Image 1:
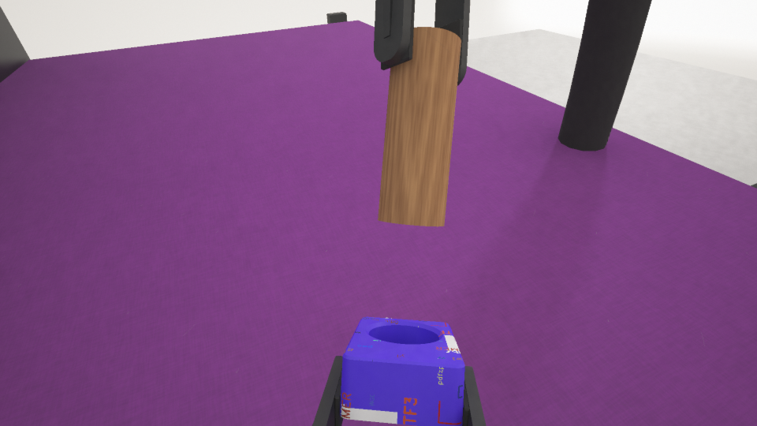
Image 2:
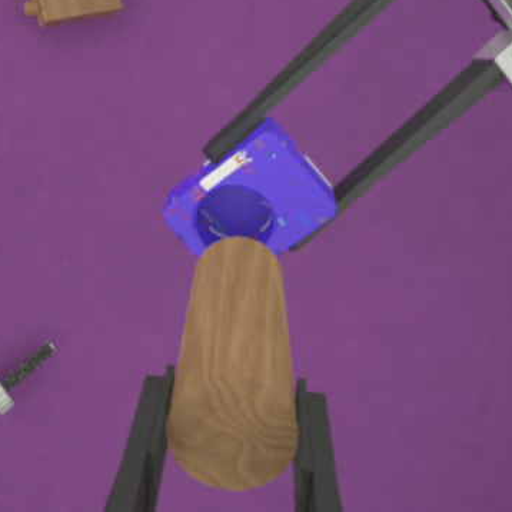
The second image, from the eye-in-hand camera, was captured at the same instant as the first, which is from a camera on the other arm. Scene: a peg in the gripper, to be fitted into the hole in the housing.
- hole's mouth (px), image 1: (404, 331)
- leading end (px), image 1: (410, 222)
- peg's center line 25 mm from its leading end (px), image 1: (416, 155)
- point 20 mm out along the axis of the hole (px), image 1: (406, 279)
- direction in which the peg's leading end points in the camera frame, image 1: [-0.08, 1.00, 0.05]
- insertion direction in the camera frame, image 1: [-0.05, 1.00, -0.02]
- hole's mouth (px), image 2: (233, 224)
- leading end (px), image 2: (238, 277)
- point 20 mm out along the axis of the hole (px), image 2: (230, 252)
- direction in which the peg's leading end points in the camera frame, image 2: [0.08, -0.23, 0.97]
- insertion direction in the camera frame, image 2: [0.10, -0.30, 0.95]
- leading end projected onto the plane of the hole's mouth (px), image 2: (243, 215)
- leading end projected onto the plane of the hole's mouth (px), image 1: (405, 335)
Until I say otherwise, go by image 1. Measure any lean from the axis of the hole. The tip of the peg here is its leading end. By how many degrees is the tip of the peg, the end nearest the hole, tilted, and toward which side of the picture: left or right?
2.3° to the left
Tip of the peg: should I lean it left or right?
Right.
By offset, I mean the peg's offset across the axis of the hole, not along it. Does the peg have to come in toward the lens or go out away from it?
out
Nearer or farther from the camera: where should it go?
farther
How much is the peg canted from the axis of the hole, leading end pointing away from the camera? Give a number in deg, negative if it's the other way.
3.7
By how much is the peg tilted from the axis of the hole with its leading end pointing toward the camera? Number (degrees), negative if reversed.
-3.7
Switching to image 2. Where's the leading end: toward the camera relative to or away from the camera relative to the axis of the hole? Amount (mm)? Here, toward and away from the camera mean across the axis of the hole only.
3.8 mm toward
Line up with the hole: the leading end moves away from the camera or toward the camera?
away
